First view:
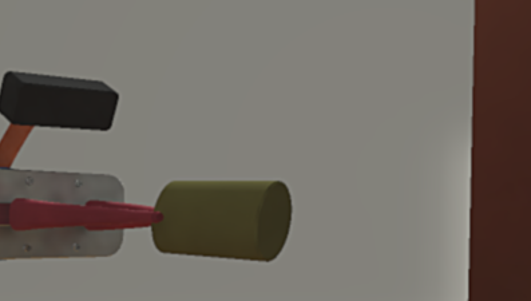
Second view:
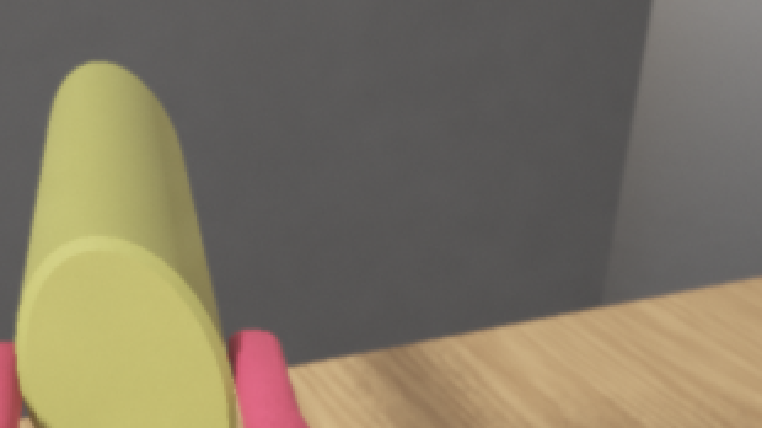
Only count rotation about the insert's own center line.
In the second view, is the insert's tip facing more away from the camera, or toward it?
away
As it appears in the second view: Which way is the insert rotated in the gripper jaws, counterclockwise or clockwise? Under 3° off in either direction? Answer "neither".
counterclockwise
